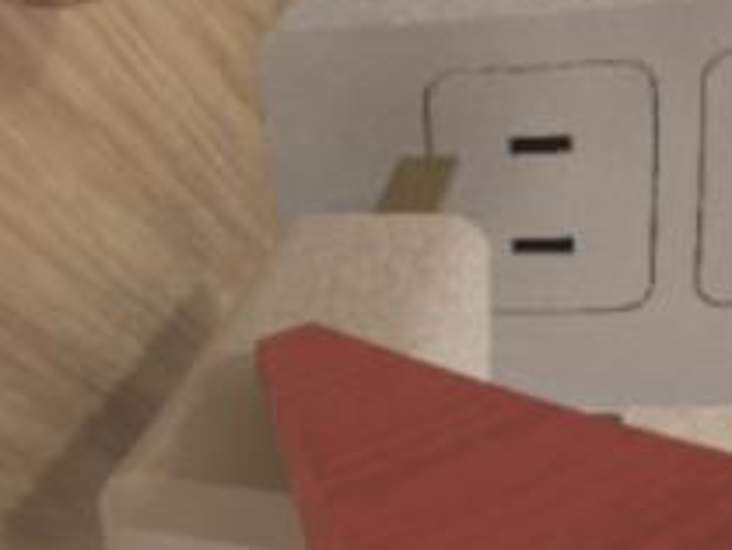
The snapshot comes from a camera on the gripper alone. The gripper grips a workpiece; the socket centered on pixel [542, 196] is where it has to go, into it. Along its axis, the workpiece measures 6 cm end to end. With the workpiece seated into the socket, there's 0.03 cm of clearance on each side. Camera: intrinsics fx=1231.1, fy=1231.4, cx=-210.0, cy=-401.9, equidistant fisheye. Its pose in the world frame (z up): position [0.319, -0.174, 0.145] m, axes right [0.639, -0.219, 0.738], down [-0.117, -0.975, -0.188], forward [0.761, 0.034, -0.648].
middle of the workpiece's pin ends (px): x=432, y=211
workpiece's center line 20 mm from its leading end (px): x=385, y=320
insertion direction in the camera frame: [0.64, -0.12, 0.76]
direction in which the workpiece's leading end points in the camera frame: [0.63, -0.10, 0.77]
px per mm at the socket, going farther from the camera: 8.1
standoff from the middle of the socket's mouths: 2.5 mm
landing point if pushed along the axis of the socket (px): x=437, y=198

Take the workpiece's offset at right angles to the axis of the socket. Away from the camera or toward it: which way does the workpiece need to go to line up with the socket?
toward

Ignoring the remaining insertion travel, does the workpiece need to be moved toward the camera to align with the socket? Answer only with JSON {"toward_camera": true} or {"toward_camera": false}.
{"toward_camera": true}

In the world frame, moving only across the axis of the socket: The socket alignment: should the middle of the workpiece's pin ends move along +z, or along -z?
+z

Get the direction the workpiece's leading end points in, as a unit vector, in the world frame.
[1.00, -0.01, -0.02]

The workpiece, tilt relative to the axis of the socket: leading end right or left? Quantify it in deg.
1° left

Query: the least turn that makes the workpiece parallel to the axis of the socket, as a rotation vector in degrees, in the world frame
[0, -1, 1]
